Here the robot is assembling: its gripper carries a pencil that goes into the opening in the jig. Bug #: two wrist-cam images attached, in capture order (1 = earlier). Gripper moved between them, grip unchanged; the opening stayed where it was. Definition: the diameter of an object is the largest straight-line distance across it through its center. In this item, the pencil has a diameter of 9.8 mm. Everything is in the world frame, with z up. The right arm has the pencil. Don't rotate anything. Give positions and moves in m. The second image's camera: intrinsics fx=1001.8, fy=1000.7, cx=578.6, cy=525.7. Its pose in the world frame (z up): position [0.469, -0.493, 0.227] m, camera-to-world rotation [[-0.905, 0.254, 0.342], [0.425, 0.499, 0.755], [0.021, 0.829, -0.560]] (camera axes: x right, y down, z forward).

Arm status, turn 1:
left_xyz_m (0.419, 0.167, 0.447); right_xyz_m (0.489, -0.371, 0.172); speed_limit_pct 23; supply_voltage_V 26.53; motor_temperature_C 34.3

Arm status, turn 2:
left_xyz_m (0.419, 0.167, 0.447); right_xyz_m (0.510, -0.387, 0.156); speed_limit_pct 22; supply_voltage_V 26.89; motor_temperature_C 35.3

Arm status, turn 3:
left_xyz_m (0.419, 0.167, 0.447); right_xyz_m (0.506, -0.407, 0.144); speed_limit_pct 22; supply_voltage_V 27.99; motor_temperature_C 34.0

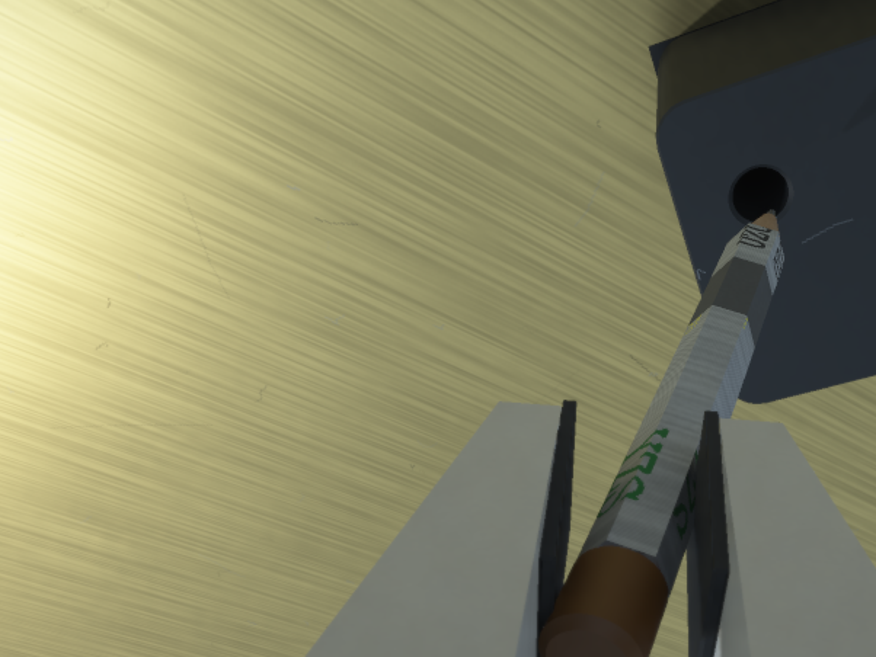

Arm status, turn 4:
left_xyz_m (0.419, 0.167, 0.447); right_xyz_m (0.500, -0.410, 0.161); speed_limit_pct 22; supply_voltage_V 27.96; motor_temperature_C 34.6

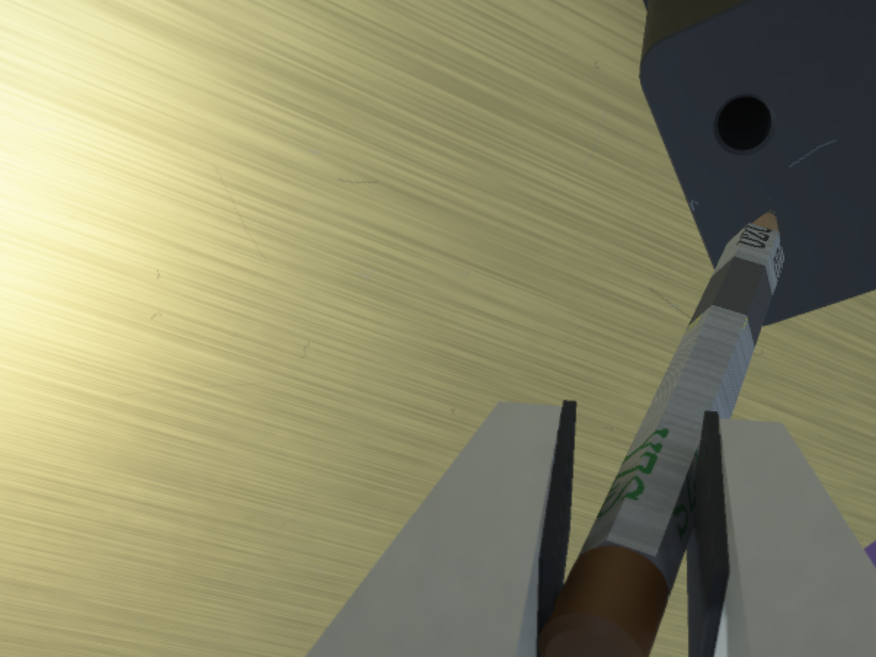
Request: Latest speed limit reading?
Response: 22%

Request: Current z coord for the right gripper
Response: 0.161 m

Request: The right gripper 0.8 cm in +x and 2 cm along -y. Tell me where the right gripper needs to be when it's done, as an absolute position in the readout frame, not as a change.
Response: (0.508, -0.430, 0.161)
